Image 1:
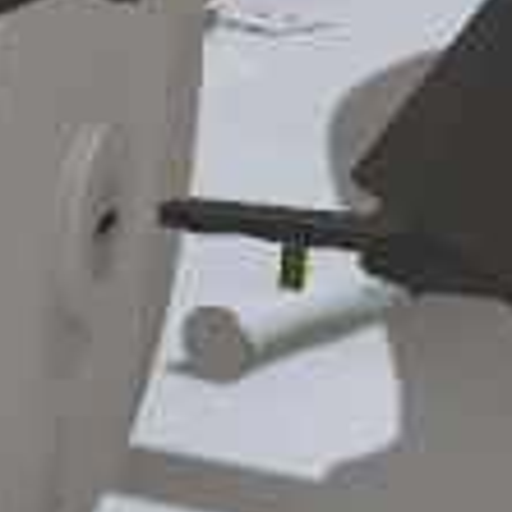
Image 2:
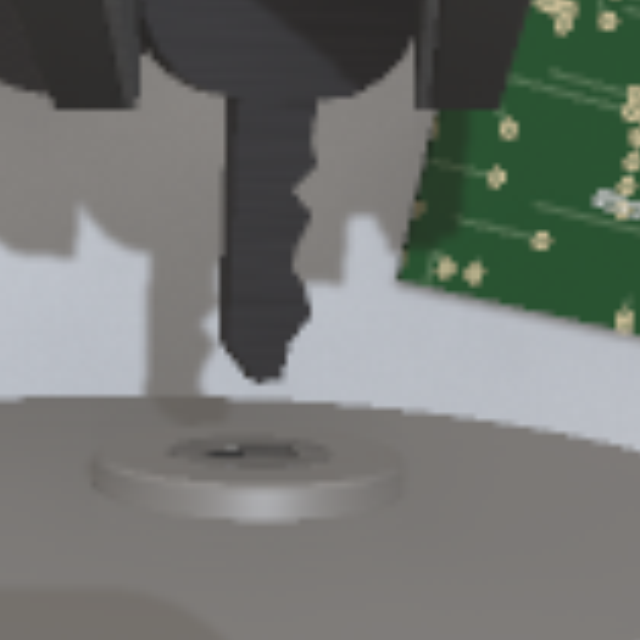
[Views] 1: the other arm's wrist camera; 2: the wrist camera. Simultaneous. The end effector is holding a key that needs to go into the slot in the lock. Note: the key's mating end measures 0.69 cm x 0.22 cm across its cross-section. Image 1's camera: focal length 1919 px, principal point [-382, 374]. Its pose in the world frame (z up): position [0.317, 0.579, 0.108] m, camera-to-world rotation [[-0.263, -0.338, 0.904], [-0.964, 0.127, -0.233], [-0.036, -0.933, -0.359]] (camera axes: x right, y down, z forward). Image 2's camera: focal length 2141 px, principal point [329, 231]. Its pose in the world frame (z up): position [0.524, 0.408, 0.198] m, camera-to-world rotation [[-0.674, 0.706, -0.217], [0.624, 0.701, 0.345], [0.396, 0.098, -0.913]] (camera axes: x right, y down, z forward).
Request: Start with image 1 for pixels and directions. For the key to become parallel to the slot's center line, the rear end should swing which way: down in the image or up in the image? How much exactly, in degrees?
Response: 0 degrees
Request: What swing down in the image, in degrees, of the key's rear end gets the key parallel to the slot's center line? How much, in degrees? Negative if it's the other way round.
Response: 0
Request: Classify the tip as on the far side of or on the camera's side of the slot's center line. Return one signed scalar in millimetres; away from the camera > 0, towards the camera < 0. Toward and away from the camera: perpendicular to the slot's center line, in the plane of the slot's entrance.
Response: -0.7
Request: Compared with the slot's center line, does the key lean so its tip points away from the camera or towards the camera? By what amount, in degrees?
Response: 0 degrees
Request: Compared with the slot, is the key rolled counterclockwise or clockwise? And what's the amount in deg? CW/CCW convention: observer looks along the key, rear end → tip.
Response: 1 degree counterclockwise
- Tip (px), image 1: [160, 212]
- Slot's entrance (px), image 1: [105, 224]
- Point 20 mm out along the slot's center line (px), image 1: [289, 245]
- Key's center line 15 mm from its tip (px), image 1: [301, 227]
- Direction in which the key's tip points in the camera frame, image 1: [-0.87, -0.15, 0.48]
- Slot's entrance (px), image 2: [251, 452]
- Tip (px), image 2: [263, 379]
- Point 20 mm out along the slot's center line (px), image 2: [258, 196]
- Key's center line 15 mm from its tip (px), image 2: [270, 185]
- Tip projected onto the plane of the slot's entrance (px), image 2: [261, 457]
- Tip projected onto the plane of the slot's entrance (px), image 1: [106, 206]
